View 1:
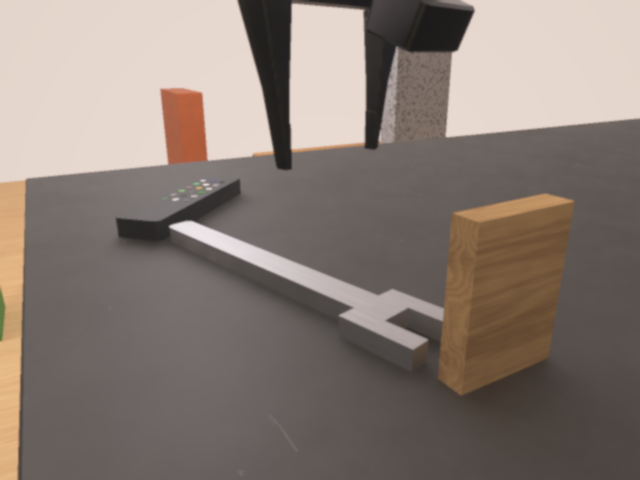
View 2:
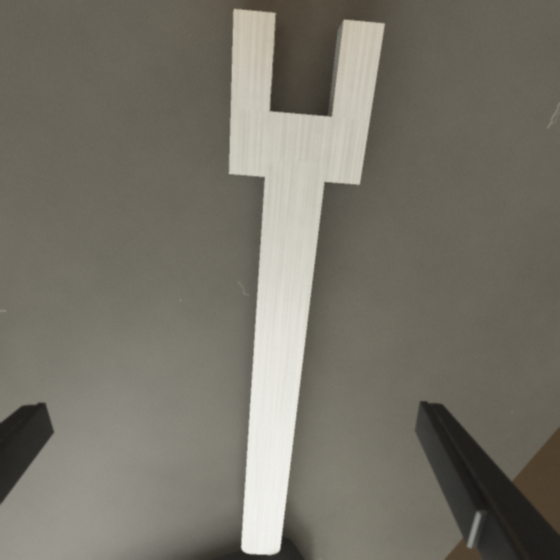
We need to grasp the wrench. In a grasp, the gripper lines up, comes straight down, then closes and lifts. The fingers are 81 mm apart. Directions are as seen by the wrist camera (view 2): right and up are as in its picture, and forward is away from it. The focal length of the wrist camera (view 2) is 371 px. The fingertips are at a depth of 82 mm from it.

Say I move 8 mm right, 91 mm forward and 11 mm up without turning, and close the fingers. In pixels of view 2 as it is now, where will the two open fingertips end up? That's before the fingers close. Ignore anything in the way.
(187, 320) and (360, 320)

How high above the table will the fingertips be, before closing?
5 mm

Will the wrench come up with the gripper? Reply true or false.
true

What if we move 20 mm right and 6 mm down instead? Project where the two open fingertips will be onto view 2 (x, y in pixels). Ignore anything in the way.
(139, 444) and (504, 443)

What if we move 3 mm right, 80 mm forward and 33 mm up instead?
(170, 274) and (356, 273)

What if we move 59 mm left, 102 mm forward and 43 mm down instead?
(58, 426) and (221, 426)

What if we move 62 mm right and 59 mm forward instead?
(309, 359) and (522, 359)

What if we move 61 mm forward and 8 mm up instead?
(148, 337) and (358, 336)

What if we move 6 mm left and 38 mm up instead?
(24, 244) and (389, 243)
